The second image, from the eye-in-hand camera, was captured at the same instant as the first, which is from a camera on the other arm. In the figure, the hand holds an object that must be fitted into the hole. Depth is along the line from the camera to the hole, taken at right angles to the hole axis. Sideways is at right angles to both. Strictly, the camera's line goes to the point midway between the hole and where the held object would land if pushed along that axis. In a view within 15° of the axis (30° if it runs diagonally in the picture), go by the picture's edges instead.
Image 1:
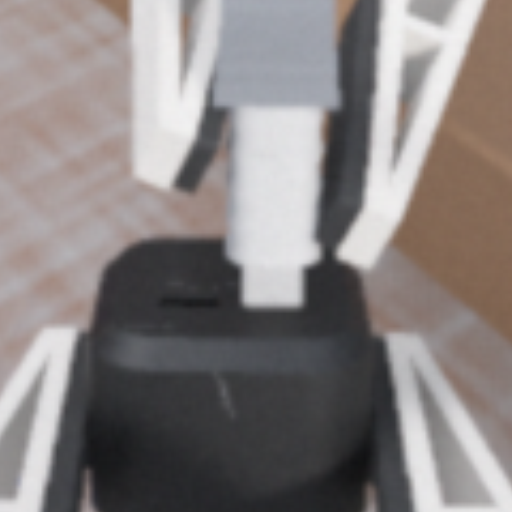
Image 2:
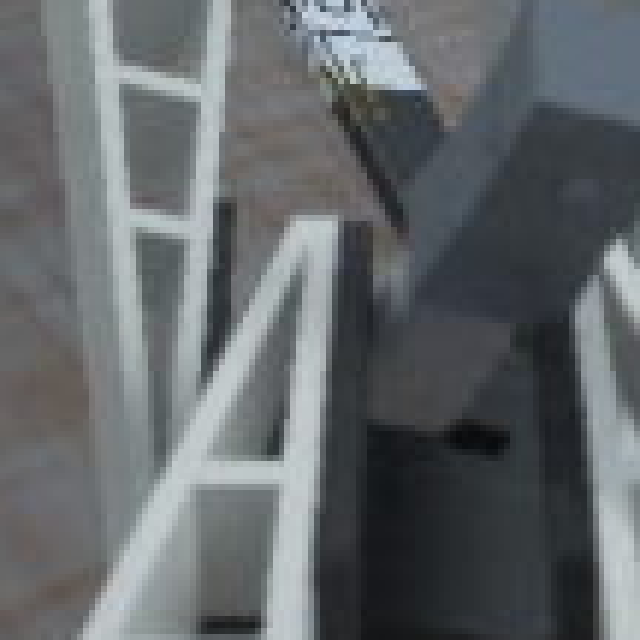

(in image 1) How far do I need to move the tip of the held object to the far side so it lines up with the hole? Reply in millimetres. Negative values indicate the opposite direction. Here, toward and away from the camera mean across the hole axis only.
0

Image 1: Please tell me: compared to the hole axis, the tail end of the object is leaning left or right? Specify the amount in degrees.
0°

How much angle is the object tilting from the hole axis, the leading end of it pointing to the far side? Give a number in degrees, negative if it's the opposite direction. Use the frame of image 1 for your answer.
0

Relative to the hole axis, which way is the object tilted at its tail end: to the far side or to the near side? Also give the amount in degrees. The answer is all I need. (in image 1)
0°
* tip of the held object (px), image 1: [271, 301]
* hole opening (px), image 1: [189, 300]
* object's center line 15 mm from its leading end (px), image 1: [274, 129]
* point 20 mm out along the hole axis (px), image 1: [190, 70]
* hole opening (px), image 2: [476, 437]
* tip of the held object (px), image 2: [380, 410]
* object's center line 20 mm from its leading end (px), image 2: [493, 243]
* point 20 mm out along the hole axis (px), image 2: [597, 274]
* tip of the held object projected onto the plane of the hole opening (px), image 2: [379, 411]
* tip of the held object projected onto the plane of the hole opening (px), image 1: [271, 303]
